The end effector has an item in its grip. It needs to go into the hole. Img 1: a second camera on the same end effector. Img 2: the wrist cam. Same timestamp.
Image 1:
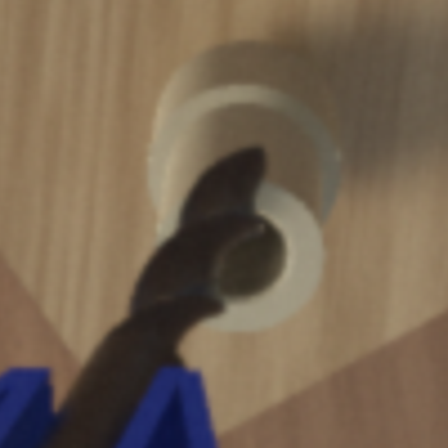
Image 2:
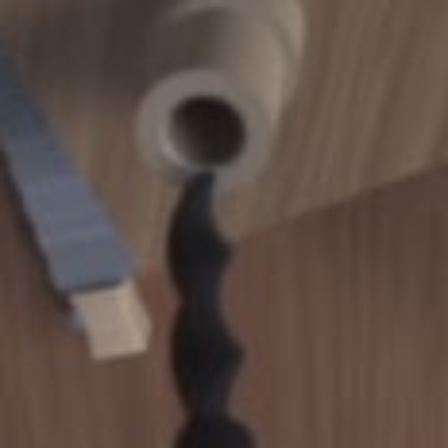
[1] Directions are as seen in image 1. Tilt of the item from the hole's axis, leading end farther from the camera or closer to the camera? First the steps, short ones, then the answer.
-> Leading end at (243, 180)
50 mm back along its center line: (129, 392)
If it were straight, that would be at (228, 419)
The difference has a component of 19.9 px closer to the camera
At about 12.04 px/mm, that's 19.9 / 12.04 = 1.7 mm
Its tail end leans asin(1.7 / 50) = 2° that way, so its leading end points farther from the camera
=> farther
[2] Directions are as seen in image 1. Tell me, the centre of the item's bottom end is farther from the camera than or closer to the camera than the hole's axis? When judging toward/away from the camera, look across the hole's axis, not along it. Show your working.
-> Image 1: leading end at (243, 180), hole at (239, 256)
Image 2: leading end at (196, 194), hole at (204, 133)
Let g be the gap along the axis, d the offset away from image 1's camera, and s the offset to the right in image 1
s ≈ -0.1 mm
In image 1 it looks -7.3 mm out along the axis: 0.39 g + 0.92 d = -7.3
In image 2 it looks 7.4 mm out along the axis: 0.43 g - 0.9 d + 0.08 s = 7.4
Solving: g = 0.3 mm, d = -8.1 mm
=> closer
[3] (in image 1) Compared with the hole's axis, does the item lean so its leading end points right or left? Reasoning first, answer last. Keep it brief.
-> Leading end at (243, 180)
50 mm back along its center line: (129, 392)
If it were straight, that would be at (228, 419)
The difference has a component of 100.7 px left
At about 13.64 px/mm, that's 100.7 / 13.64 = 7.4 mm
Its tail end leans asin(7.4 / 50) = 9° that way, so its leading end points right
=> right
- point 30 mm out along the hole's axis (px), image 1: (231, 394)
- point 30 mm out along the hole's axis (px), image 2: (173, 257)
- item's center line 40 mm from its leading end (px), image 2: (210, 399)
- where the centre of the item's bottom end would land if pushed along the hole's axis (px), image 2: (196, 192)
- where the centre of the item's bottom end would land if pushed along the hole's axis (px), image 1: (243, 178)
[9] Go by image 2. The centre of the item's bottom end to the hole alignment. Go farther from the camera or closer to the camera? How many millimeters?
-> closer, 8.1 mm
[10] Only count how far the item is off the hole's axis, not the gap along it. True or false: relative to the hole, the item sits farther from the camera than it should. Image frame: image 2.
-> True
